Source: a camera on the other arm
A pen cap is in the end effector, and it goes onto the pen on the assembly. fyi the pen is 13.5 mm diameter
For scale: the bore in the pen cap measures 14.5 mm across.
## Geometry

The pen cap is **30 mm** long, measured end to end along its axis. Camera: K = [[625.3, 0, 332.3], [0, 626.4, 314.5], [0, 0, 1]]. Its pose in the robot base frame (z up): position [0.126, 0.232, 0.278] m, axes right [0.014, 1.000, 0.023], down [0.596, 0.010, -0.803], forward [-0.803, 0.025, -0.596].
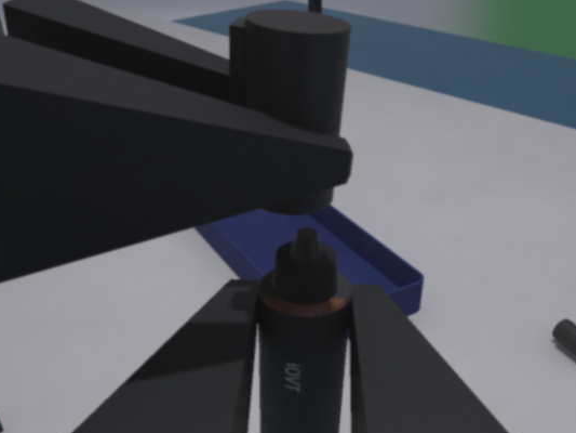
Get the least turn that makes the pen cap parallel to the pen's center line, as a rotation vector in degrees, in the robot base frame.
[2, 1, 0]
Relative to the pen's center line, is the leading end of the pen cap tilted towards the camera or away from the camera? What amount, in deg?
0°
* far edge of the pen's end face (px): (307, 227)
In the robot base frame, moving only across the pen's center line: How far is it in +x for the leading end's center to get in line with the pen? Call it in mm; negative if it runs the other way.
-0.3
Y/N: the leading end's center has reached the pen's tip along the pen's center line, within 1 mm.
no
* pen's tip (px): (307, 232)
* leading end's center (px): (288, 195)
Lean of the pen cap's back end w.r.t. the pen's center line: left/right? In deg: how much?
right, 2°
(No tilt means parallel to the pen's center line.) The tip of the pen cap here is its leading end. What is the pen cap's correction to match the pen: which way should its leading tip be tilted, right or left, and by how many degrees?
Right, 2 degrees
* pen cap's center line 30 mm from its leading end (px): (299, 20)
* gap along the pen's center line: 7.8 mm
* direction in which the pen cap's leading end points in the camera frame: [-0.10, 0.81, 0.58]
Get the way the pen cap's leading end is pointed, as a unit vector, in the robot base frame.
[0.01, -0.08, -1.00]
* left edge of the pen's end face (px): (296, 232)
